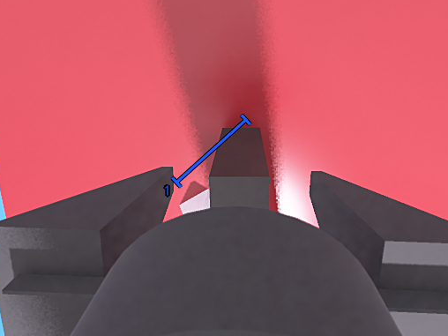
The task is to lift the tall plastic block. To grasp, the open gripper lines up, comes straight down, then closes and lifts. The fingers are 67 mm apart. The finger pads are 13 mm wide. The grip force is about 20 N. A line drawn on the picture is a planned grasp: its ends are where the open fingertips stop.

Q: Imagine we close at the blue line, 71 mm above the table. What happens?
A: It slips out as the fingers close.
